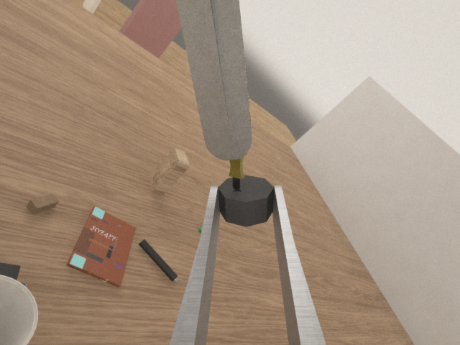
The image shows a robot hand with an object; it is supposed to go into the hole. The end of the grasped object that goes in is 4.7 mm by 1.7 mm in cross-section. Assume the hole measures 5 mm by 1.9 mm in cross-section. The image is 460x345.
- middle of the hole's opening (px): (237, 190)
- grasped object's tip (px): (237, 189)
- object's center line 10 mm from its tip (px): (236, 173)
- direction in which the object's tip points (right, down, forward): [0.03, 0.90, 0.43]
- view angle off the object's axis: 62 degrees
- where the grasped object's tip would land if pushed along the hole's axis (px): (237, 189)
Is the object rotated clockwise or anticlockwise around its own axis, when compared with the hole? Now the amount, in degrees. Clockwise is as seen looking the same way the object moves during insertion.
Unclear from this view: somewhere between 61 degrees clockwise and 4 degrees clockwise. I'd look again from closer, or from another side.
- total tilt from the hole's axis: 1 degree
